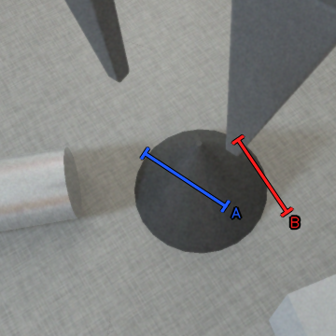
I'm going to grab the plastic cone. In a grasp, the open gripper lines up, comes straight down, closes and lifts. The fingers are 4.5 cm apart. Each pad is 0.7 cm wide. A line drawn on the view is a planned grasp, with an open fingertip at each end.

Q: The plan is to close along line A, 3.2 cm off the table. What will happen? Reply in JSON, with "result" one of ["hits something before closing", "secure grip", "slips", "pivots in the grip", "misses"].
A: {"result": "slips"}
